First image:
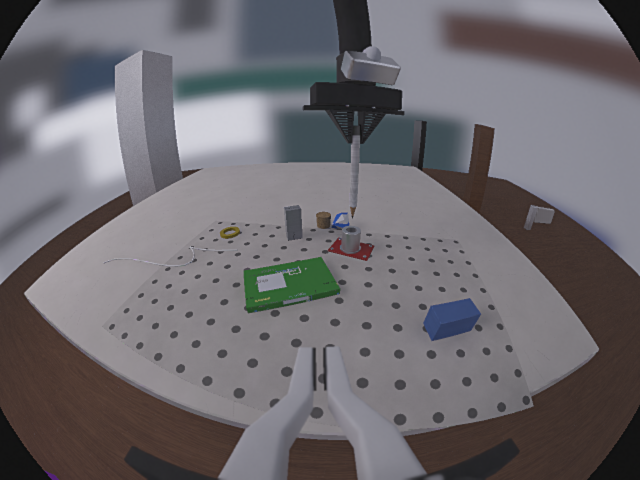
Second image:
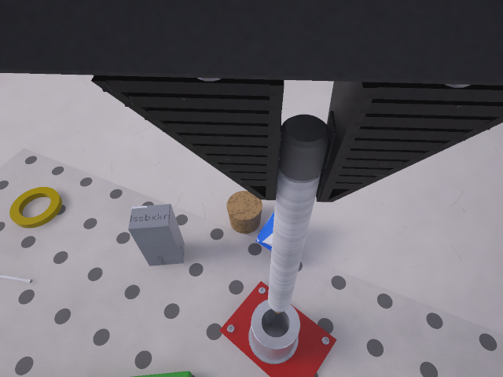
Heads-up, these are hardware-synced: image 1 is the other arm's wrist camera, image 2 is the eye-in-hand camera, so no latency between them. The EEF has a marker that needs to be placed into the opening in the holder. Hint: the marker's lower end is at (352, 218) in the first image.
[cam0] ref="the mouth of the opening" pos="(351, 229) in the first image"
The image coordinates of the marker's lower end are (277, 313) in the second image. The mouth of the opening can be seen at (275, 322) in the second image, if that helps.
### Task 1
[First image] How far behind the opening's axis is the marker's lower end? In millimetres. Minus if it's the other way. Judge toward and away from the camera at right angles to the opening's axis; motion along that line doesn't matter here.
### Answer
-0.7

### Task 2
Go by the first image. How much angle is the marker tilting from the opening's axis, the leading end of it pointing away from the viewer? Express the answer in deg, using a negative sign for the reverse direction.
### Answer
0
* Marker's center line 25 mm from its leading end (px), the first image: (353, 202)
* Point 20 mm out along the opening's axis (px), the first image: (352, 217)
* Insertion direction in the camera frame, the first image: [0.01, 0.88, 0.48]
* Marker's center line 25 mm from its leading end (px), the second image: (279, 296)
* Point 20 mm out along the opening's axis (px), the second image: (277, 311)
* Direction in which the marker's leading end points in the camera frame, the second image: [0.00, 0.61, 0.79]
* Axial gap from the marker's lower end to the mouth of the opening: 19.1 mm
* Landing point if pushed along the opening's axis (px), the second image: (275, 323)
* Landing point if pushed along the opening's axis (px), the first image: (351, 230)

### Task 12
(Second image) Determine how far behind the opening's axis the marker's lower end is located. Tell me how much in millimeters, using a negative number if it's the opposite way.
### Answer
-0.7
